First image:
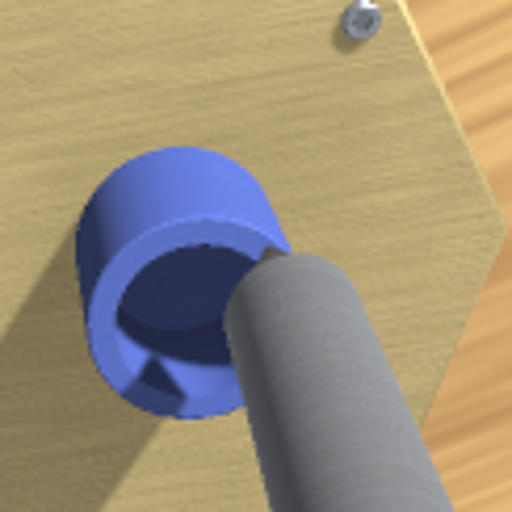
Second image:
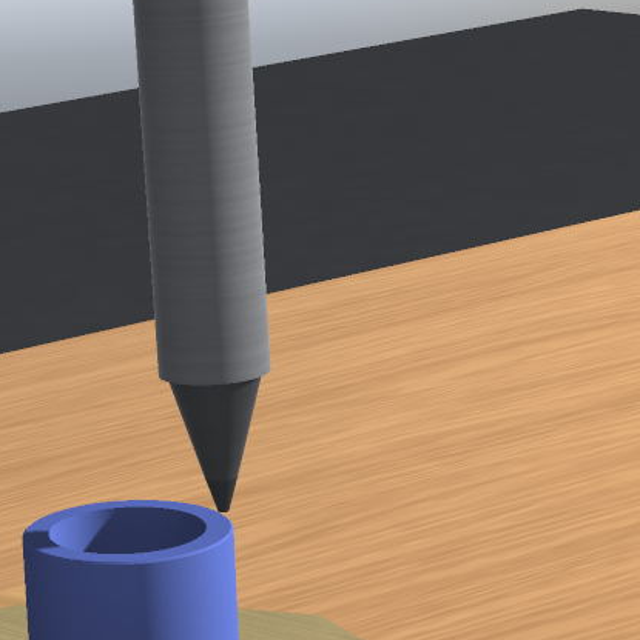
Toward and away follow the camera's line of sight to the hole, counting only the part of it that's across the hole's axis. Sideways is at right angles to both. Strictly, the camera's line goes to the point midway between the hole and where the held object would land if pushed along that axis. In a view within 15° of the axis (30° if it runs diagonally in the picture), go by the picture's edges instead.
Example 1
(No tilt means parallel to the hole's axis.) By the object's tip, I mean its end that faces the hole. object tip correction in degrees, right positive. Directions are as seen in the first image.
-2

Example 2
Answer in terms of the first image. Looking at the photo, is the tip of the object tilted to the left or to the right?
To the right.

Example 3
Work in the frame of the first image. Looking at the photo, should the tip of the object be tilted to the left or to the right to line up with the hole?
To the left.

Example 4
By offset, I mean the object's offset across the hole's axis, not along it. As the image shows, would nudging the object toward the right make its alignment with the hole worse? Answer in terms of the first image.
Yes

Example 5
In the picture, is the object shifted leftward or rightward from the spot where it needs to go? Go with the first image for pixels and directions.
It's shifted rightward.

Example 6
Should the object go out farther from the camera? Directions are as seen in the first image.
Yes
